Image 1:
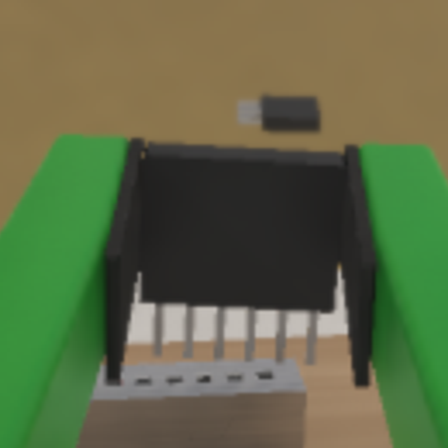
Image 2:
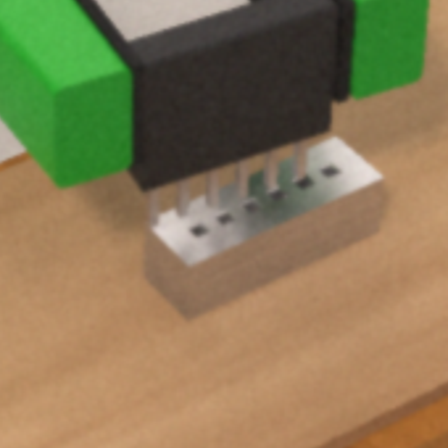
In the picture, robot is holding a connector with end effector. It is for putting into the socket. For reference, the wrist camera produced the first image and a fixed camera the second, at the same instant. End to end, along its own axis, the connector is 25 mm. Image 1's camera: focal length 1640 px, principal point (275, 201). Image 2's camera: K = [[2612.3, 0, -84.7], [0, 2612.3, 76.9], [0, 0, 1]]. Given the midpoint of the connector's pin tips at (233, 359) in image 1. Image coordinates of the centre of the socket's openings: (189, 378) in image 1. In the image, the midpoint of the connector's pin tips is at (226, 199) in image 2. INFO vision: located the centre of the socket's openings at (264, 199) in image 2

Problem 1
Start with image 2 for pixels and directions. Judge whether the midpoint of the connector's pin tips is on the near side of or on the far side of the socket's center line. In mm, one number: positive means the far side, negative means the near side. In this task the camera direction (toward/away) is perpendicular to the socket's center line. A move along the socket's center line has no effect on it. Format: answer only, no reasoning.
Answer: -3
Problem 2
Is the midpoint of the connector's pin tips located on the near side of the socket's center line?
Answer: Yes
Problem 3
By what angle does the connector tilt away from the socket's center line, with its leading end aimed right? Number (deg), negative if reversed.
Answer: 0
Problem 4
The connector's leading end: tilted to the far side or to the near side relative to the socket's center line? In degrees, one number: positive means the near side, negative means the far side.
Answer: -3
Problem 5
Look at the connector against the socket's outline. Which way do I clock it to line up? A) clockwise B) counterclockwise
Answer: B
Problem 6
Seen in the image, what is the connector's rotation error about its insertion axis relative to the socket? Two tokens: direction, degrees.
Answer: clockwise 9
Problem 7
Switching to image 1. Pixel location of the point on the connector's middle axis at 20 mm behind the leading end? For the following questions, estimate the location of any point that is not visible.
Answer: (243, 194)
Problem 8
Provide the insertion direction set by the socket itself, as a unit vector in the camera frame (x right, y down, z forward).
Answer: [-0.03, 0.93, 0.36]
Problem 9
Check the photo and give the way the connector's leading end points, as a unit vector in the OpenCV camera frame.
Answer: [-0.06, 0.94, 0.32]
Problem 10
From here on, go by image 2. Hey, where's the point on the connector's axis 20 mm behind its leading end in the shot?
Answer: (230, 58)
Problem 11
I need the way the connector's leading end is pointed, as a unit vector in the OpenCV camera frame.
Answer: [0.06, 0.75, 0.66]
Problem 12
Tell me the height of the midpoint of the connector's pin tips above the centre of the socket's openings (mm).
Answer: 2 mm
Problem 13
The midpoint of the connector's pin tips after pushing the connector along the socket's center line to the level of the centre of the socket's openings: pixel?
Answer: (225, 215)
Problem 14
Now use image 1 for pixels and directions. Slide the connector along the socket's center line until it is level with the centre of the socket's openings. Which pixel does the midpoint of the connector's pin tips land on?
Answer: (233, 377)
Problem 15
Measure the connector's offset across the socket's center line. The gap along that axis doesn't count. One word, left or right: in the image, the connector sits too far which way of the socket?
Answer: right
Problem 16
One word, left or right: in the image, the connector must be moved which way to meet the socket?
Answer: left
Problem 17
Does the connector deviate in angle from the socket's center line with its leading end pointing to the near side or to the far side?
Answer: Near side
